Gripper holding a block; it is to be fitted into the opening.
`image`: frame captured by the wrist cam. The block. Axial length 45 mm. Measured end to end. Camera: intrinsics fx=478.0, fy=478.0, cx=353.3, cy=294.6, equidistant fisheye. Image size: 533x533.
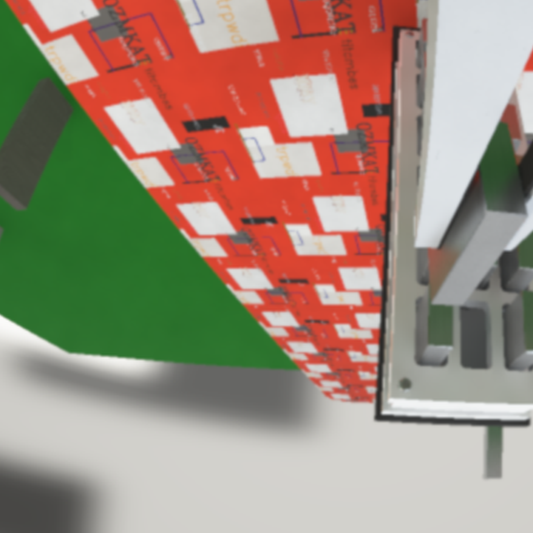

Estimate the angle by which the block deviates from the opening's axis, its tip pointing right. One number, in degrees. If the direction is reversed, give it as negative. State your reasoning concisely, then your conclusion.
Tip at [444, 264]
30 mm back along its center line: [476, 204]
If it were straight, that would be at [470, 203]
The difference has a component of 6.6 px right
At about 4.21 px/mm, that's 6.6 / 4.21 = 1.6 mm
Its back end leans asin(1.6 / 30) = 3° that way, so its tip points left
So: -3

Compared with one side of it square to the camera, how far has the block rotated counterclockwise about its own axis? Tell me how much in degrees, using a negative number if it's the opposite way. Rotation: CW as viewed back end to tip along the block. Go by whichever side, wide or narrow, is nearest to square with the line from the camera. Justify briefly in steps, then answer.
Across its tip, its midline runs from [428, 263] to [459, 265]
Square to the camera, that would run from [429, 256] to [458, 272]
So it's rolled about 29° counterclockwise
So: 29

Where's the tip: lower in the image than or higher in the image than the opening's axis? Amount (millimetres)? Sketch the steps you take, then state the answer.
Tip at [444, 264], opening at [476, 333]
Gap along the axis ≈ 58.1 mm
Pushed straight in, it lands at [413, 332]
Its miss has a component of 1.6 px up in the image
Scale that way ≈ 2.4 px/mm
Offset = 1.6 / 2.4 = 0.7 mm
So: higher, 0.7 mm

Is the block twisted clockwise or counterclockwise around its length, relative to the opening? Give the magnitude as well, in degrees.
counterclockwise, 3 deg
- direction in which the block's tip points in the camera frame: [-0.08, 0.40, 0.91]
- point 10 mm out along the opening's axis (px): [483, 325]
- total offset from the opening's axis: 25.3 mm
